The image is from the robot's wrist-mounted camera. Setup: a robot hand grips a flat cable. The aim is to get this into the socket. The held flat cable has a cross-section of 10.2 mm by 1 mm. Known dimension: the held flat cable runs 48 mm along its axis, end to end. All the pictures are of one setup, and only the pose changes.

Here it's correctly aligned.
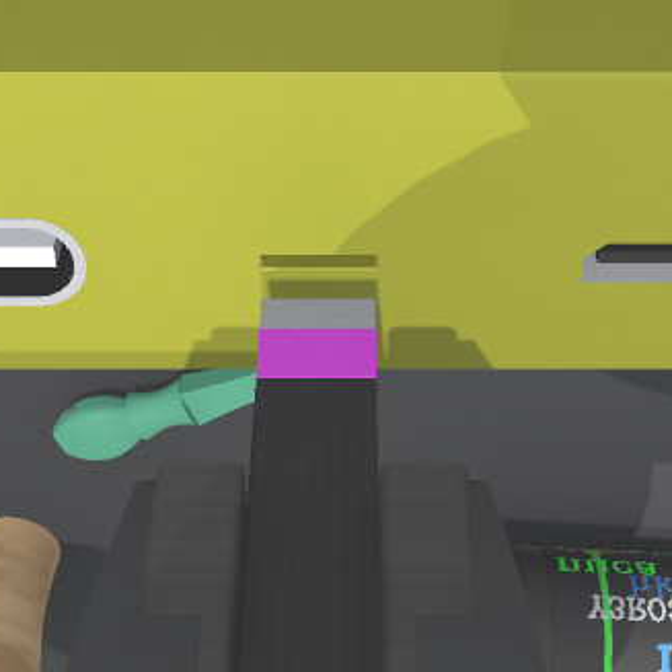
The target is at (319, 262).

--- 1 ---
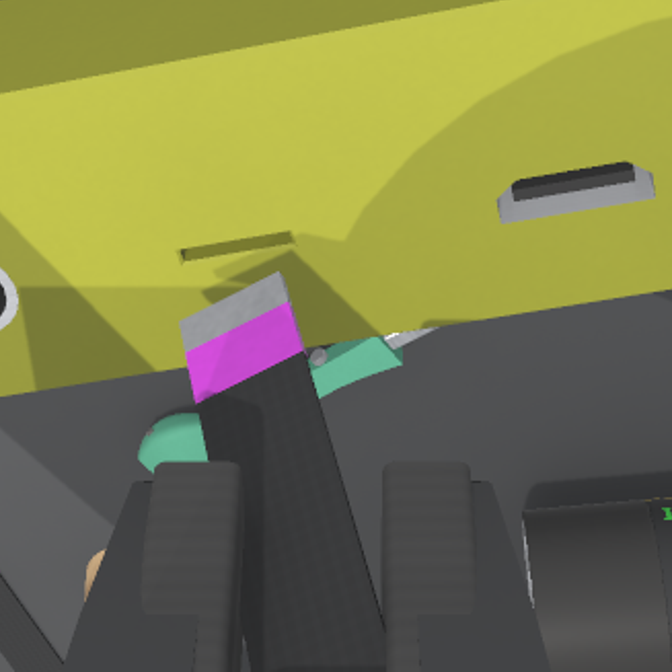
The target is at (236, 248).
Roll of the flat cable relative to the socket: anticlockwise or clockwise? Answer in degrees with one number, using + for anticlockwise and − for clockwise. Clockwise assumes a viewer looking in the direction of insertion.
12.5
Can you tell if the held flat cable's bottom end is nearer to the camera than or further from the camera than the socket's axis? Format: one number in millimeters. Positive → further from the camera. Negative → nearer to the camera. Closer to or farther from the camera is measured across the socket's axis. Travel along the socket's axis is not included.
0.1
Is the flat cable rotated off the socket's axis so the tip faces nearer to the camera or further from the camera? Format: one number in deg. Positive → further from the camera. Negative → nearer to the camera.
-0.9
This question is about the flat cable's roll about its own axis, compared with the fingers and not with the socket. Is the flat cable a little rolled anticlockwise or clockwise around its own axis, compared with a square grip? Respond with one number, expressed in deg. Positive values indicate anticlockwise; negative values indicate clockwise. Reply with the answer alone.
24.4
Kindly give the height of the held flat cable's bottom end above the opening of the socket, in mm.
7.2 mm

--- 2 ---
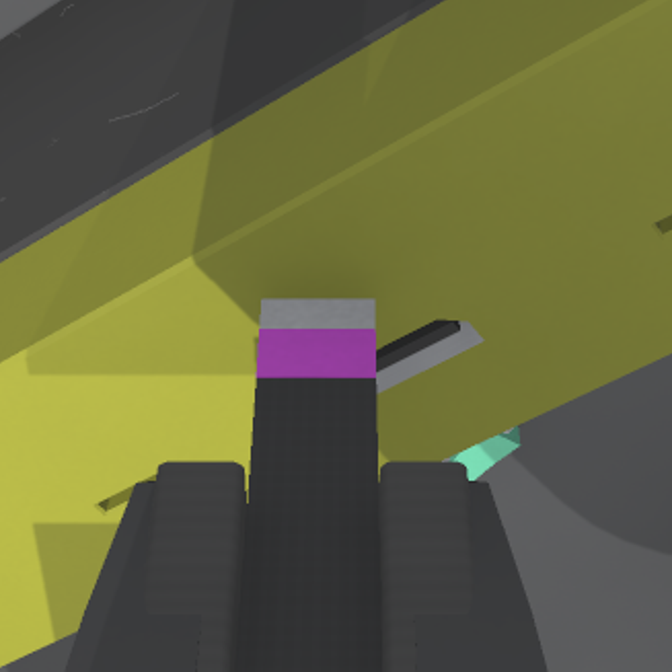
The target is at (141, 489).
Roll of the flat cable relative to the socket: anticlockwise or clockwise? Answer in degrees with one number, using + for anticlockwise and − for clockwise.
-34.7
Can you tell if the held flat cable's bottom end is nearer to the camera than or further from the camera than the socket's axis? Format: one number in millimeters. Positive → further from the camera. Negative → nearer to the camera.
-26.8
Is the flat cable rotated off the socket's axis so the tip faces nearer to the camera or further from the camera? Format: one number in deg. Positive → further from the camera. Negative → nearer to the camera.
0.0
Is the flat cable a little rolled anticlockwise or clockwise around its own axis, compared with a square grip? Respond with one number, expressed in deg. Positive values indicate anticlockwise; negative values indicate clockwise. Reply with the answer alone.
0.0
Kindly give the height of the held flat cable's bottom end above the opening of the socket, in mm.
0.2 mm

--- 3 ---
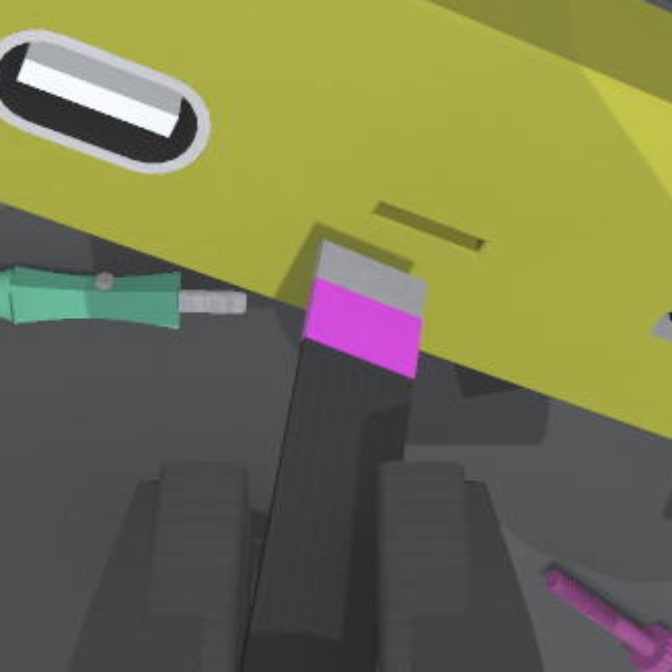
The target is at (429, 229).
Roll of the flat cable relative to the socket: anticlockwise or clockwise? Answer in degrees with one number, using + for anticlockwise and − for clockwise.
-2.0
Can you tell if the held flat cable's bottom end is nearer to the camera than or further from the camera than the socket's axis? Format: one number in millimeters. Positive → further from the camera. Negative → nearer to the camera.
-0.6
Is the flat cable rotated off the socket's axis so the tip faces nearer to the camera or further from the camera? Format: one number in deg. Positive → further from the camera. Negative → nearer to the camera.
-13.5
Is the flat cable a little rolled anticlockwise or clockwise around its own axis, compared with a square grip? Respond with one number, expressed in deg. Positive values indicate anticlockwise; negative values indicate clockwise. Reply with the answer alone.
-26.3
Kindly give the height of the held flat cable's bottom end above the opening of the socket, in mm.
5.2 mm

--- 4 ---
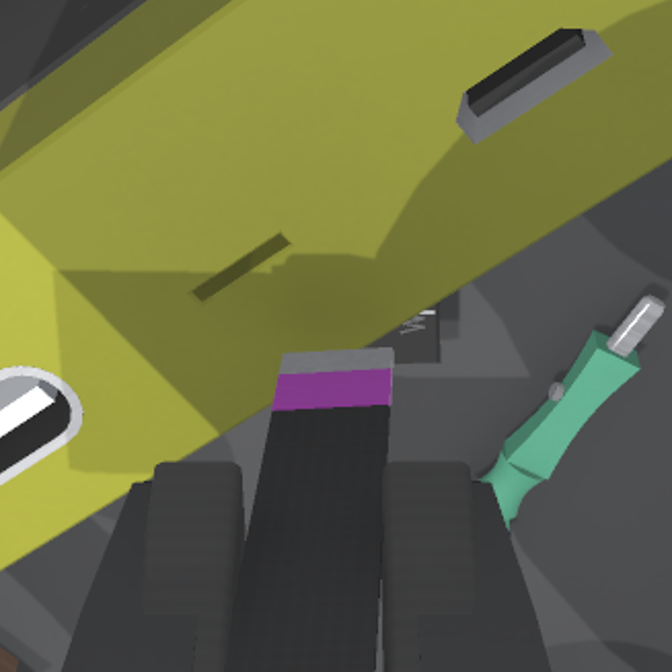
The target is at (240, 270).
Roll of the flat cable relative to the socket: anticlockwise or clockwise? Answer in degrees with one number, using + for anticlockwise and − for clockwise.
-32.4
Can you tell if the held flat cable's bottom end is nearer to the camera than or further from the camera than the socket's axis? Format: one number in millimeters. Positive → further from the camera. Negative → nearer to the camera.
6.8
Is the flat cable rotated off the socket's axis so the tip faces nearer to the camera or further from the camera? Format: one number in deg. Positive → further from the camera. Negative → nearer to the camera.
8.5
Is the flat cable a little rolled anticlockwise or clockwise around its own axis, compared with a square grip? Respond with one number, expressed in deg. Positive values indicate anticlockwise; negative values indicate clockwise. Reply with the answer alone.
5.4
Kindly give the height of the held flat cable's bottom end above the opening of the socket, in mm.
2.4 mm

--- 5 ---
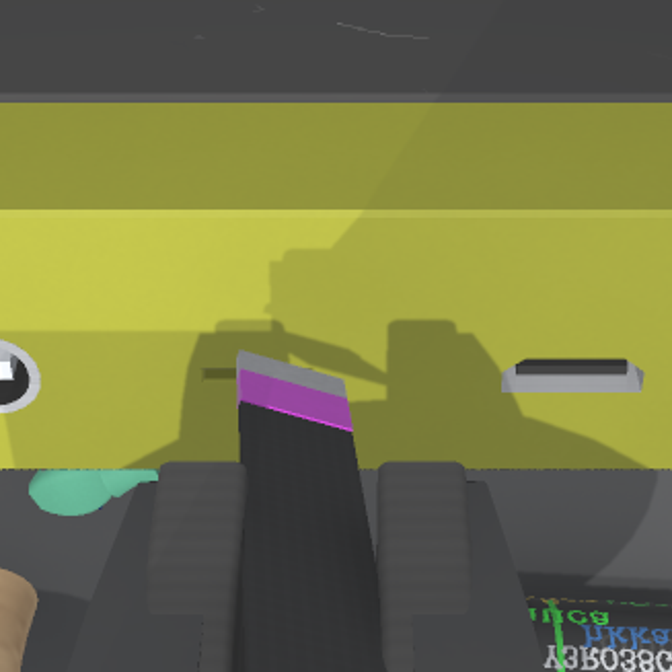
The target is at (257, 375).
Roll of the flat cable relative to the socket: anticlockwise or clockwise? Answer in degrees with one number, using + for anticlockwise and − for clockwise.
-20.2
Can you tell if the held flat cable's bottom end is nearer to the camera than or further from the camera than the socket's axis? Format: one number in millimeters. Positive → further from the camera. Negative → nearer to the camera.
-8.7
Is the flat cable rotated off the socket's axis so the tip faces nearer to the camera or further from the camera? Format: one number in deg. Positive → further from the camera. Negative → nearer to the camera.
18.5
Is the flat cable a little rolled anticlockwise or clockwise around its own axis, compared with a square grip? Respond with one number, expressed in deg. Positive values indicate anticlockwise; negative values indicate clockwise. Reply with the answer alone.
-19.5
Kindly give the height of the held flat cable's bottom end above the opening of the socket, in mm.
7.9 mm
